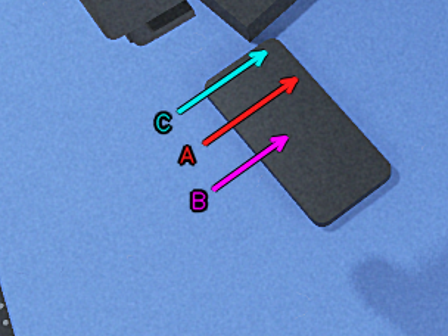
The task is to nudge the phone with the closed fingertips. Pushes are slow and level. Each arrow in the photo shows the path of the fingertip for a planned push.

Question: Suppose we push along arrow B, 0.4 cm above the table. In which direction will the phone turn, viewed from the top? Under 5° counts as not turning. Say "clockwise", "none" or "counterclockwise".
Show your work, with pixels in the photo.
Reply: The push goes from (214, 188) to (285, 137).
In the photo, it goes mostly right.
The center of mass is at (296, 129).
The push's line passes through the center of mass.
Pushing right, through the center of mass, slides it with almost no turn.
Answer: none
